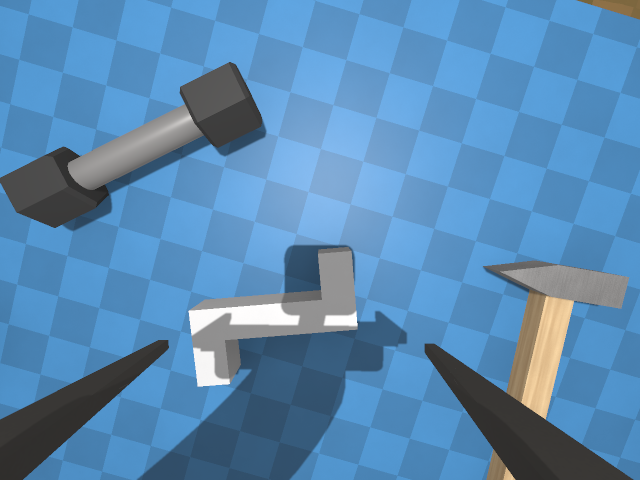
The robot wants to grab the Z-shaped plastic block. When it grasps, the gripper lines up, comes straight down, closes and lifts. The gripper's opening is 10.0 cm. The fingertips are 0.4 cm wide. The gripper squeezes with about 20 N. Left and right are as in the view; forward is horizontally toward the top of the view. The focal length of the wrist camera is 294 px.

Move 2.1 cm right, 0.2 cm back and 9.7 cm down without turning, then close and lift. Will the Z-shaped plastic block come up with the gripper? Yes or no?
No

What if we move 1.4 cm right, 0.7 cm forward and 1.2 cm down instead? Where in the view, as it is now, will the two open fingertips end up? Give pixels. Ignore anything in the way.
(214, 315) and (447, 318)

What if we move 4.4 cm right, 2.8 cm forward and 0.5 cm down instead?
(281, 269) and (531, 272)

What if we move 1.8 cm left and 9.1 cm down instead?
(210, 288) and (353, 289)

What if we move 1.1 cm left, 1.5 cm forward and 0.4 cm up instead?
(131, 308) and (398, 311)
